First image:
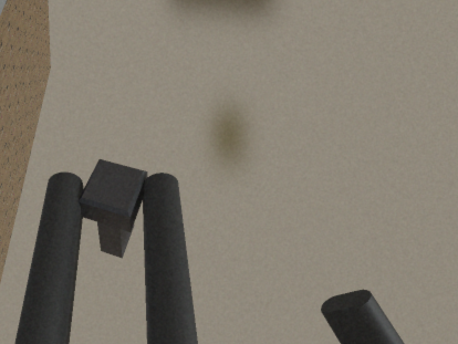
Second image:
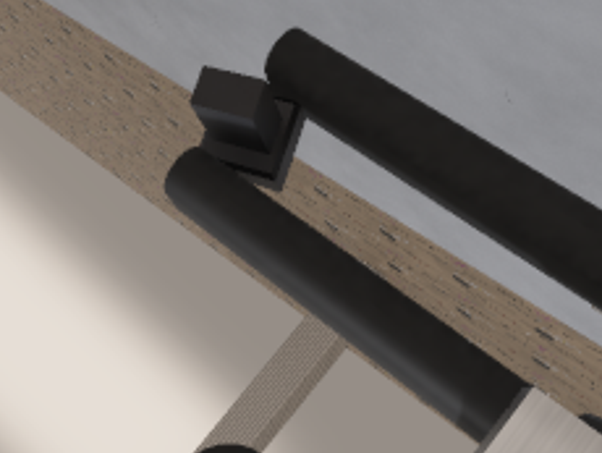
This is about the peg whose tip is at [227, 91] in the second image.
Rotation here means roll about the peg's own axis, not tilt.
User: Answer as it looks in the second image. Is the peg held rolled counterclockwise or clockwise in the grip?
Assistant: Counterclockwise
